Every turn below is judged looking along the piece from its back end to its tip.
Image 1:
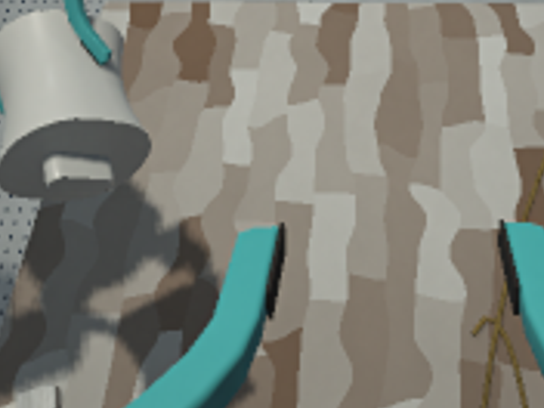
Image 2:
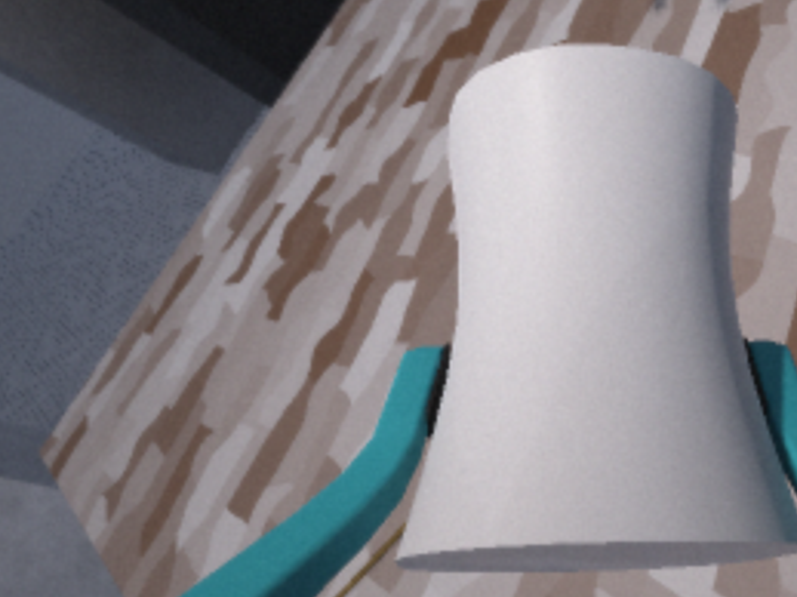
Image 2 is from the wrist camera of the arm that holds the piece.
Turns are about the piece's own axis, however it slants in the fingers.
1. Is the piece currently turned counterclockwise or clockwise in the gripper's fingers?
clockwise
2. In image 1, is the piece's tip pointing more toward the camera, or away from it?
toward
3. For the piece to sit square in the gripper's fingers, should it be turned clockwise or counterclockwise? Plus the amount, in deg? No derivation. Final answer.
counterclockwise, 11 deg
